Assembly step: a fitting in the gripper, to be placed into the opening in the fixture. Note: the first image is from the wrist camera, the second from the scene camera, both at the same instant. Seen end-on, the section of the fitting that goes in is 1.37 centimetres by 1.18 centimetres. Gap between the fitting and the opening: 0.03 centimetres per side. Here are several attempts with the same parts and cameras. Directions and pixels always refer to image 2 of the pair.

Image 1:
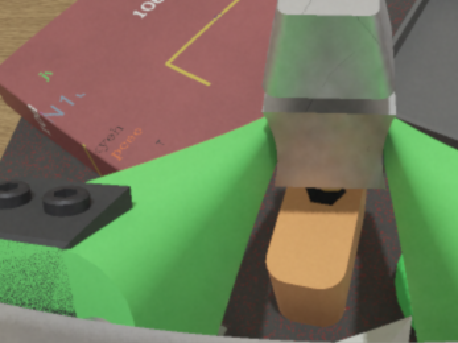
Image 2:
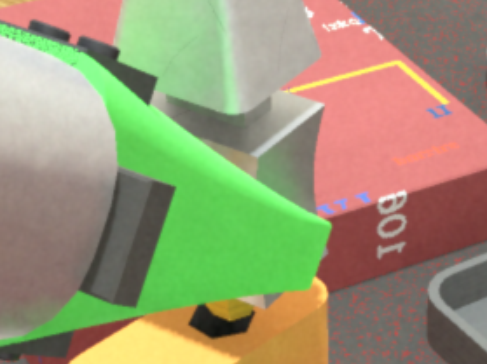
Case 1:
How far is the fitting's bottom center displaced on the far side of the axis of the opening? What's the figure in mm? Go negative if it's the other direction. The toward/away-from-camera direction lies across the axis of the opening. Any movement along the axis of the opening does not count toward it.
-0.4
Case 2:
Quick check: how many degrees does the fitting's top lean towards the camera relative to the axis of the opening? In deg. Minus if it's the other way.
0
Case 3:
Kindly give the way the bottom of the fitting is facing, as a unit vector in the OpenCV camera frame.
[-0.03, 0.77, 0.63]

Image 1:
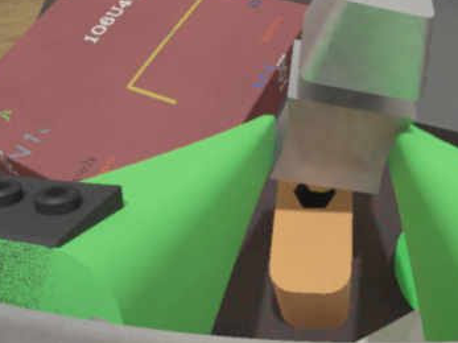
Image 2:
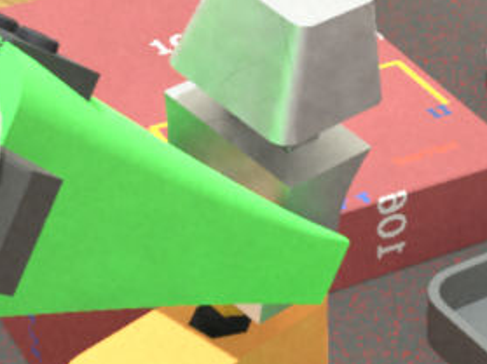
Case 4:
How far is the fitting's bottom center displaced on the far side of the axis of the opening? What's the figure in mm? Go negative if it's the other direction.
0.6
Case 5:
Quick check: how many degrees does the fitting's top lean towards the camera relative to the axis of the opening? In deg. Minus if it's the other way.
7
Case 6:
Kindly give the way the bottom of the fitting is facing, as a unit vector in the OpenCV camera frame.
[-0.24, 0.69, 0.68]

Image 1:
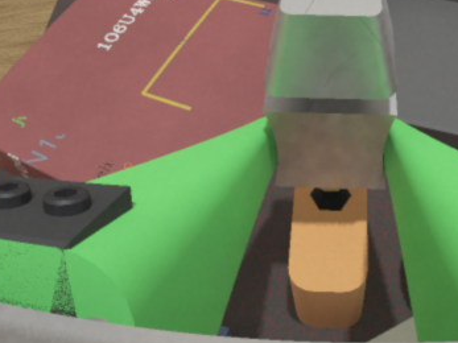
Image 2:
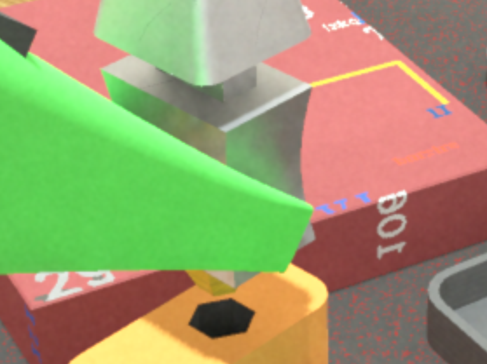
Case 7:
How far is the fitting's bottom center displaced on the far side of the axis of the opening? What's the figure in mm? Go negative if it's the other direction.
-0.1
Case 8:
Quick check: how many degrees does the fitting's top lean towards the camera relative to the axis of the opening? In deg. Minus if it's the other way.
0
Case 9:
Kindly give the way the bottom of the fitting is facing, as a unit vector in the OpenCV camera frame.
[-0.03, 0.77, 0.63]

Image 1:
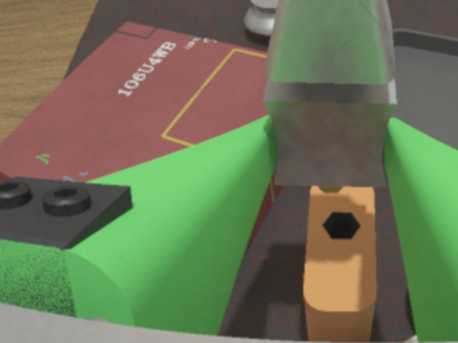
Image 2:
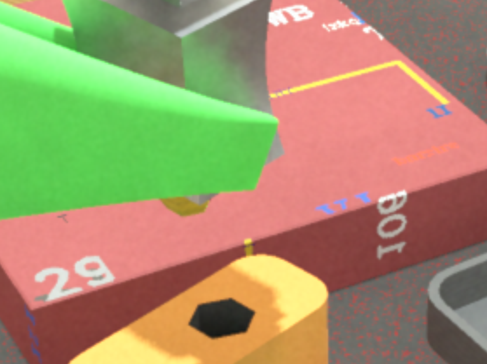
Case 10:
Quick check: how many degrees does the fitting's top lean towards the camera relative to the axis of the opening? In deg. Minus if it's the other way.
2
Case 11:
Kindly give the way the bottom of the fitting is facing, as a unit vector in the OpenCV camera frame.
[-0.01, 0.75, 0.66]
